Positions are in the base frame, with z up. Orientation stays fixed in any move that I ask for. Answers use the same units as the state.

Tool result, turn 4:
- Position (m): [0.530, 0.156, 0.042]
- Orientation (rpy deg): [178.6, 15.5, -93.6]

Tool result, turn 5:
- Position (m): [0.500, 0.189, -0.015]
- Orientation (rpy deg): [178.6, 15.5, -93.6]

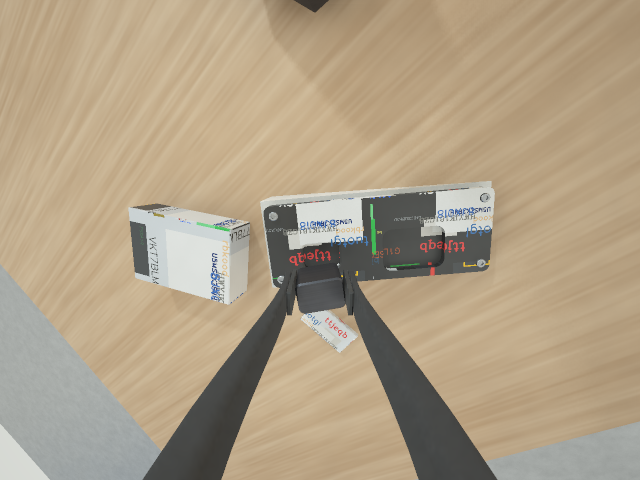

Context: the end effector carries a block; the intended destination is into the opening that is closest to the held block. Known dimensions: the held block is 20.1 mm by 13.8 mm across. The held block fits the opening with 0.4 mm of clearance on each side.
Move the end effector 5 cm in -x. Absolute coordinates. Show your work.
Now at [0.500, 0.189, -0.015]
Move by [-0.050, 0.000, 0.000]
x: 0.500 - 0.050 = 0.450
y: 0.189 + 0.000 = 0.189
z: -0.015 + 0.000 = -0.015
So: [0.450, 0.189, -0.015]
